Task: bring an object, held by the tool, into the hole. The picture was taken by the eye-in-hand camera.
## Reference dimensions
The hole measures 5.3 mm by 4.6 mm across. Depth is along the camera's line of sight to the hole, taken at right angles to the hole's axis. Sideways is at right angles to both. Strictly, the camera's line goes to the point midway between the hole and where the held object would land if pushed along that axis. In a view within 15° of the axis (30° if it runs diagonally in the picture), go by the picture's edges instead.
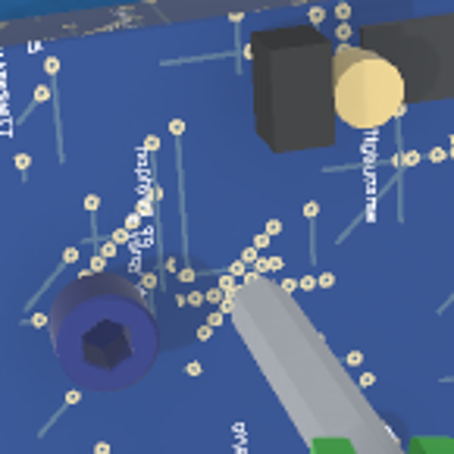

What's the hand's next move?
Turn the object 8 deg counterclockwise, as seen from its rear end. Move the object 13.2 mm left and 7.6 mm farther from the camera. Then push it straight in.
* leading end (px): [258, 304]
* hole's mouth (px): [108, 345]
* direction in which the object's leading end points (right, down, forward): [-0.05, -0.41, 0.91]
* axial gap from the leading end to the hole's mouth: 25.5 mm
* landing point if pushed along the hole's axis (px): [198, 213]
